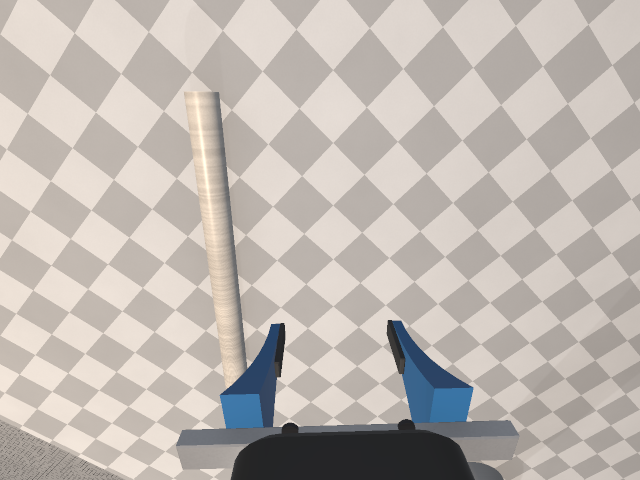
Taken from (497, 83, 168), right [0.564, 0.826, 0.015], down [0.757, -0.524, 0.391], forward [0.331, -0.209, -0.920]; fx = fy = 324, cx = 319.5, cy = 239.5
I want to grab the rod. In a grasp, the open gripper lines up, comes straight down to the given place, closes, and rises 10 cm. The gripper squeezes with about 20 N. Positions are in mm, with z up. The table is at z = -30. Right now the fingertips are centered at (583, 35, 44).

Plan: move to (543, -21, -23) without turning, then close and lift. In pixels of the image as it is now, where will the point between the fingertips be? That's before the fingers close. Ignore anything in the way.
(224, 262)

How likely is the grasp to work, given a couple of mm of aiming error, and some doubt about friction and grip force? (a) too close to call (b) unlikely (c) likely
c

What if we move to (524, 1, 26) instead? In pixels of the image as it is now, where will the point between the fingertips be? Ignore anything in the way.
(207, 255)

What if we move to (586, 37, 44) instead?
(343, 330)

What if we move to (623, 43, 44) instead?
(391, 373)

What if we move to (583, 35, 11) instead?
(332, 291)

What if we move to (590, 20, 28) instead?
(318, 330)

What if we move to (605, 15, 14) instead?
(325, 336)

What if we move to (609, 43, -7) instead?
(363, 297)

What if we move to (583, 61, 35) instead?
(380, 291)
